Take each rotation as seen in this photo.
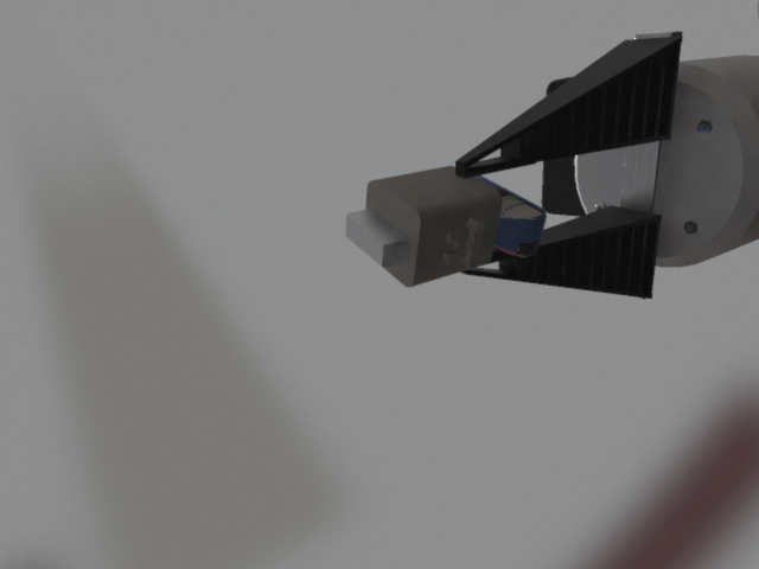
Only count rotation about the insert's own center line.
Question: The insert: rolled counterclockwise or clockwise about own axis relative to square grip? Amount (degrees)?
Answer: clockwise, 13°

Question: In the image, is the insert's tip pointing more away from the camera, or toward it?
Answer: toward
